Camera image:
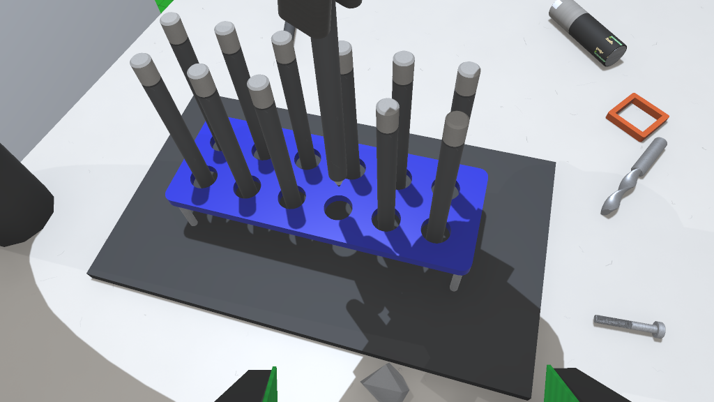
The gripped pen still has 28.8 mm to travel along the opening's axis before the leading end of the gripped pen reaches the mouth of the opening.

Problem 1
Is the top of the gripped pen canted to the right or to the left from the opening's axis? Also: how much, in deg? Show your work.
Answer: Leading end at [339, 185]
50 mm back along its center line: [333, 128]
If it were straight, that would be at [330, 125]
The difference has a component of 2.1 px to the right
At about 2.22 px/mm, that's 2.1 / 2.22 = 0.9 mm
Its top leans asin(0.9 / 50) = 1° that way, so its leading end points to the left
=> Right, 1 degree
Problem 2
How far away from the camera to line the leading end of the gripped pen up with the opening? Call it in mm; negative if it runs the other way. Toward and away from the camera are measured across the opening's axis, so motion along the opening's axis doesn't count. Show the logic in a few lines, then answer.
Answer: Leading end at [339, 185], opening at [338, 207]
Gap along the axis ≈ 28.8 mm
Pushed straight in, it lands at [342, 212]
Its miss has a component of 5.5 px nearer to the camera
Scale that way ≈ 1.46 px/mm
Offset = 5.5 / 1.46 = 3.8 mm
=> +3.8
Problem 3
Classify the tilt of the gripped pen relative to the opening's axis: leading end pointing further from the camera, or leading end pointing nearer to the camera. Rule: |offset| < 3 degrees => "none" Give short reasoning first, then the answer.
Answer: If it were straight, the gripped pen would be seen about 33° from end-on
It's seen about 31° from end-on
Its top leans 33 - 31 = 2° nearer to the camera, so its leading end points further from the camera
=> none
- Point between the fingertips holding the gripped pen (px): [320, 10]
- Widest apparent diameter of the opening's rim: 29 px
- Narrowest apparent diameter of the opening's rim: 25 px
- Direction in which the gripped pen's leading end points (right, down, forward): [0.02, 0.49, 0.87]
